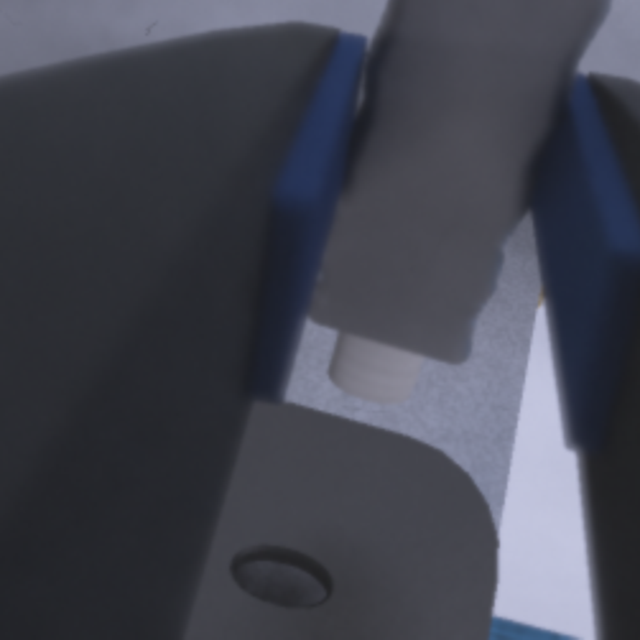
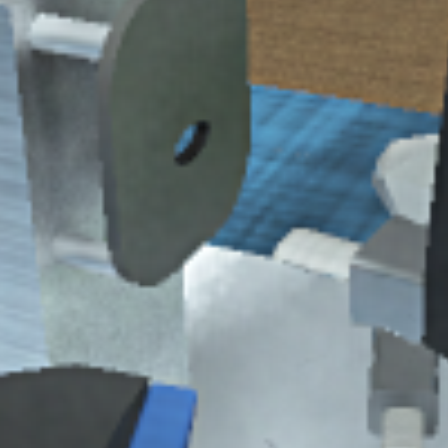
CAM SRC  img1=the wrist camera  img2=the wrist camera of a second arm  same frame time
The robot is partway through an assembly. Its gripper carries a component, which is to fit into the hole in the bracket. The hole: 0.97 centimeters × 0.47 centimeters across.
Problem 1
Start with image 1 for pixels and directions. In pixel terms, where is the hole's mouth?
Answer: [281, 576]
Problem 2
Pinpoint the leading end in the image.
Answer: [368, 385]
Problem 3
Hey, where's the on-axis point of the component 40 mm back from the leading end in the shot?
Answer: [467, 74]
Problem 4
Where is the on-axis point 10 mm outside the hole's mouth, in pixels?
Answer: [288, 522]
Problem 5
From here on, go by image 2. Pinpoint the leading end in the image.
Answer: [288, 244]
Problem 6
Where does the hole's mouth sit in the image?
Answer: [192, 142]
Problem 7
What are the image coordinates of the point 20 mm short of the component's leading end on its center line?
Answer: [410, 279]
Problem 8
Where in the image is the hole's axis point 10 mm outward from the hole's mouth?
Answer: [252, 155]
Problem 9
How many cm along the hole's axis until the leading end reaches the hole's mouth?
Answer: 1.74 cm
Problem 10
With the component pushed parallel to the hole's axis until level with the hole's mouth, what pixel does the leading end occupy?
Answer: [183, 219]
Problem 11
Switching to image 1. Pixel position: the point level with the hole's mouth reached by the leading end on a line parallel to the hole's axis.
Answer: [350, 483]
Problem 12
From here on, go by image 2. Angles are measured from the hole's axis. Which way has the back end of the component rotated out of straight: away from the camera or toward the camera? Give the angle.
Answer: Toward the camera, 4°
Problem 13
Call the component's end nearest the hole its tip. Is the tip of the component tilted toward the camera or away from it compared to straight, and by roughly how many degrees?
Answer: Away from the camera, 4°
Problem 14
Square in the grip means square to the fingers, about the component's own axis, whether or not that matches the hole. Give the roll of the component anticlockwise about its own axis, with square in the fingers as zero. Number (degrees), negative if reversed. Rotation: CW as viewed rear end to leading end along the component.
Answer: -6
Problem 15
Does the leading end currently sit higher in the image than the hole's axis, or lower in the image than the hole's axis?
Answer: Lower
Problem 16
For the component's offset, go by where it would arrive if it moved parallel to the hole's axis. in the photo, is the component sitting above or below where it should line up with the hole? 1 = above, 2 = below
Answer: 2
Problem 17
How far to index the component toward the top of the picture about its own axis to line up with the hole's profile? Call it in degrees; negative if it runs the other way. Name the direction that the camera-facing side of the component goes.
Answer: 2
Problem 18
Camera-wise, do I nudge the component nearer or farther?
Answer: nearer
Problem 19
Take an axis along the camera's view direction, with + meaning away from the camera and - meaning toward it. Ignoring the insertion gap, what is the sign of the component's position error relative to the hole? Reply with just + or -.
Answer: +
